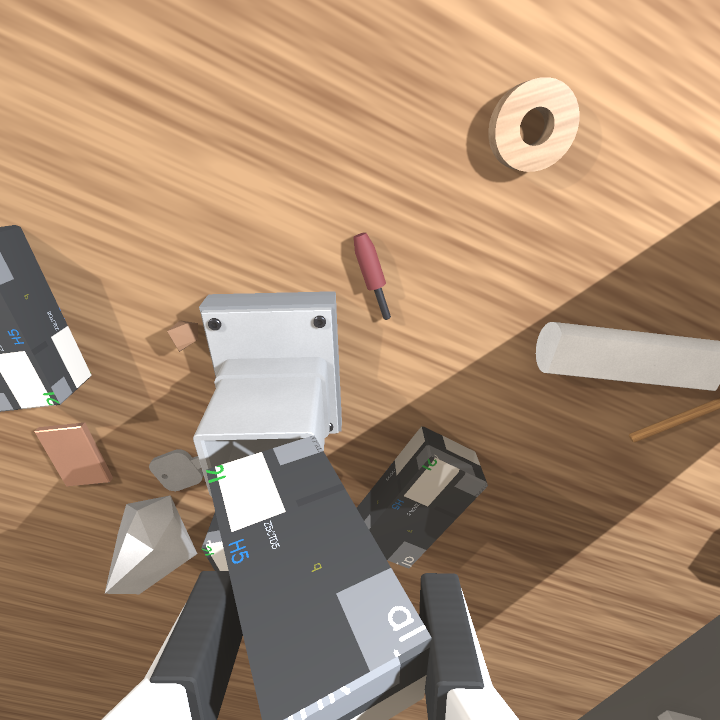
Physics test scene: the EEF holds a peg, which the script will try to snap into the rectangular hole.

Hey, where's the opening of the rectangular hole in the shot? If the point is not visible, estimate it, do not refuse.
[259, 467]
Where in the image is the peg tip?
[266, 477]
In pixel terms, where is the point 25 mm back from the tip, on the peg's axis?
[286, 527]
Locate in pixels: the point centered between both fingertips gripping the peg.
[329, 603]
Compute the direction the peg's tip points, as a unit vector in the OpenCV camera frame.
[-0.43, -0.46, 0.78]
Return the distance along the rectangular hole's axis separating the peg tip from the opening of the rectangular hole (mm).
12.0
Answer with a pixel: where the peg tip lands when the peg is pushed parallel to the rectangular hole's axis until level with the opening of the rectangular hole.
[271, 455]
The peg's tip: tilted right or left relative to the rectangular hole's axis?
Left
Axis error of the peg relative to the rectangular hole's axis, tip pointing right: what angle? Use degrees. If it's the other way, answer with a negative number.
-23
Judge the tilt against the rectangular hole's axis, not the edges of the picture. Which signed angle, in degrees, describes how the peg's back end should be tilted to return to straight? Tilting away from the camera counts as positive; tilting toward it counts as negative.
+8°
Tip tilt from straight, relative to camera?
8° away from the camera.
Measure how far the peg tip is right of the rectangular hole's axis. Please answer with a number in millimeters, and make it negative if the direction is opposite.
3.7
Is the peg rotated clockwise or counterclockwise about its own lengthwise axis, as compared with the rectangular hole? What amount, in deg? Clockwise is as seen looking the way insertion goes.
0 degrees
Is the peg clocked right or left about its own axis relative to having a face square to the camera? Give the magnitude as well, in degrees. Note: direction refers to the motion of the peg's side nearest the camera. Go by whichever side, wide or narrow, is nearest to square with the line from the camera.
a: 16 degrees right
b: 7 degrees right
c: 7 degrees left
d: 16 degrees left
b
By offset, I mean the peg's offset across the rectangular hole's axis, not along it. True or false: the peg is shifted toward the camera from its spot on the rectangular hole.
True
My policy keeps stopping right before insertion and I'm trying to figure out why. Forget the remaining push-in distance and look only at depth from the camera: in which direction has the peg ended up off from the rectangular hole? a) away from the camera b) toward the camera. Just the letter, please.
b
